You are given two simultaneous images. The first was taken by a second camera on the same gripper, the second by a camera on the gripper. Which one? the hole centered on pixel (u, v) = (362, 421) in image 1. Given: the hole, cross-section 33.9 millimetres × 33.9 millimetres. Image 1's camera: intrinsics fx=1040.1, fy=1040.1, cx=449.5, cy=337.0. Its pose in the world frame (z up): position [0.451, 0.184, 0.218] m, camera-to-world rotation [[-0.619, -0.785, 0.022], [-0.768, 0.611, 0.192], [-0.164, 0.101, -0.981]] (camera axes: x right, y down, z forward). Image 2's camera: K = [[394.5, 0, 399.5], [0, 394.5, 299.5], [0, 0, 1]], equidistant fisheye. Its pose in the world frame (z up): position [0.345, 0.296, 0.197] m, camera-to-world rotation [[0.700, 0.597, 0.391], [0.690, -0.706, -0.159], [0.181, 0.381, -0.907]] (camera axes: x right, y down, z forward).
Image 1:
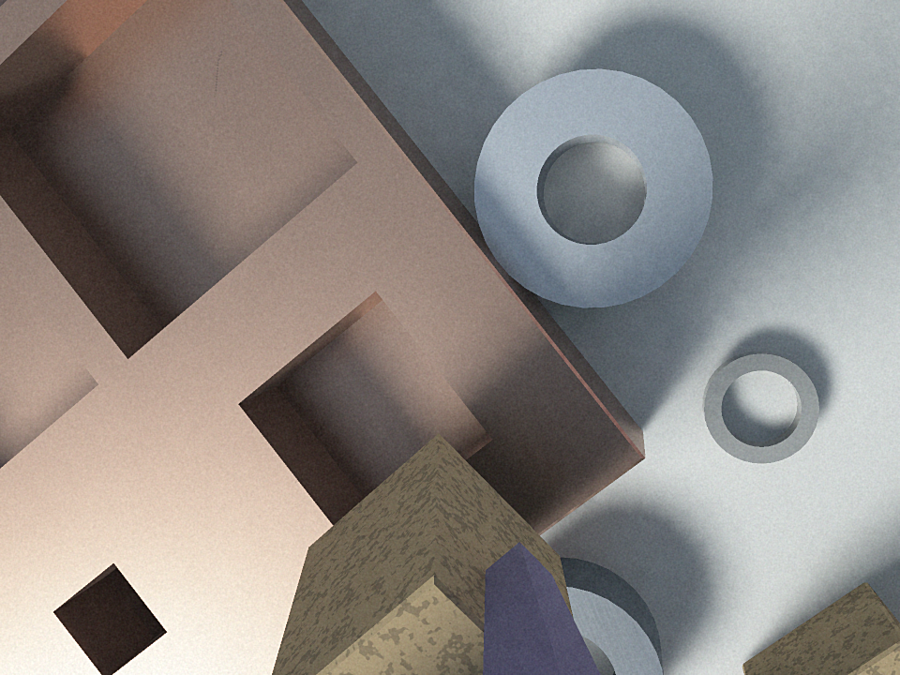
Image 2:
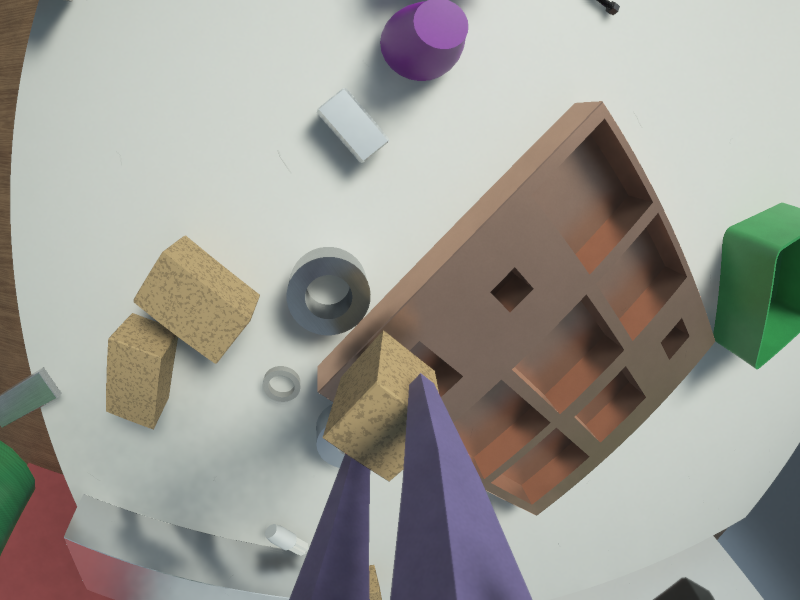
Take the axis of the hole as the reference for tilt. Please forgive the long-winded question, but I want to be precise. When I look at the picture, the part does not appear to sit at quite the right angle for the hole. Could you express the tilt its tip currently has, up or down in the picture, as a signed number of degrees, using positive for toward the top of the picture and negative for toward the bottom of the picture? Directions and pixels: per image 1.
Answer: +9°

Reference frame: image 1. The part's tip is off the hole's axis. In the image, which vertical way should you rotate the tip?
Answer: Down

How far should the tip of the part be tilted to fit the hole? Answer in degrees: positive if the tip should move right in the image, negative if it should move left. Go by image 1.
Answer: +9°

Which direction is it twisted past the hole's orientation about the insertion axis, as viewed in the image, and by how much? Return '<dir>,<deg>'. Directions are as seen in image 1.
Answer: counterclockwise,3

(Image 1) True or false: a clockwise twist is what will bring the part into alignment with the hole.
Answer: True

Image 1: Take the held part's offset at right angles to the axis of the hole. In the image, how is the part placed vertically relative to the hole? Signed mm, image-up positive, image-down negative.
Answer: -18.7 mm

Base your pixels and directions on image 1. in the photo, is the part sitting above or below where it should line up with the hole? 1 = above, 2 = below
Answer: 2
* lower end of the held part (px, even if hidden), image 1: (434, 549)
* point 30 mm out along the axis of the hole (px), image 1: (314, 456)
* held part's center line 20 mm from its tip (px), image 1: (432, 610)
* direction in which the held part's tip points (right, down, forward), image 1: [0.00, -0.26, 0.97]
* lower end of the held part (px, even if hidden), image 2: (387, 373)
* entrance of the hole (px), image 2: (418, 382)
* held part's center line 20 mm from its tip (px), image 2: (386, 395)
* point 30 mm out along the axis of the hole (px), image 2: (433, 419)
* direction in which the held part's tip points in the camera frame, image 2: [0.00, -0.26, 0.97]
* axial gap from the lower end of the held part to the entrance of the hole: 14.6 mm
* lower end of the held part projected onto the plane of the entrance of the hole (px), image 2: (382, 357)
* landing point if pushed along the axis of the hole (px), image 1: (448, 525)
